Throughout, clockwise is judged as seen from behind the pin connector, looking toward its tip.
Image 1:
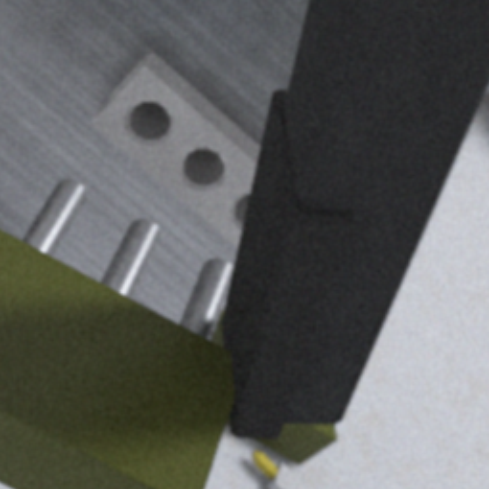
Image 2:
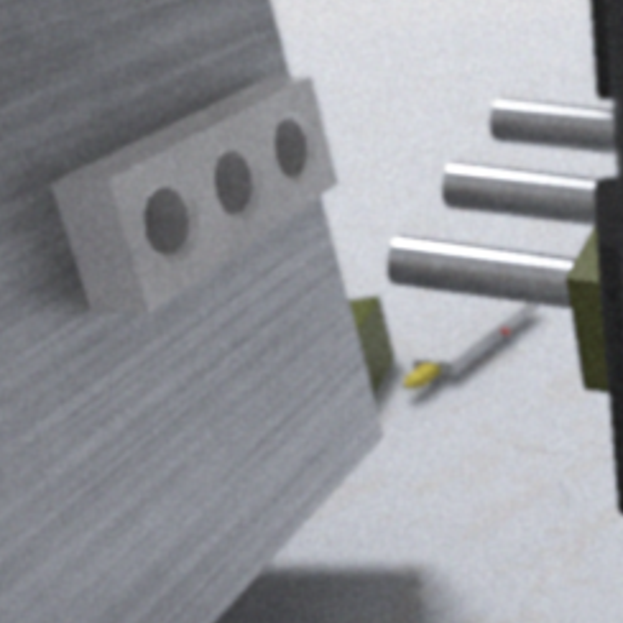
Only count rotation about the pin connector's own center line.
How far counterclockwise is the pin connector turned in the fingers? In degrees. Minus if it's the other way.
-19
